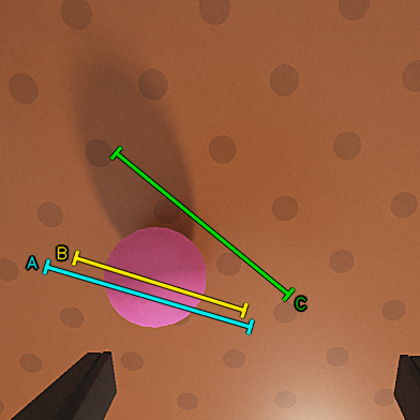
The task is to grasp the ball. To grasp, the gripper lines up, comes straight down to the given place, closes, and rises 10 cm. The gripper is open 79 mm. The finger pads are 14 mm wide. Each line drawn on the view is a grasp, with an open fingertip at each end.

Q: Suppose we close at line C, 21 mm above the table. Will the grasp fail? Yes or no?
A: Yes
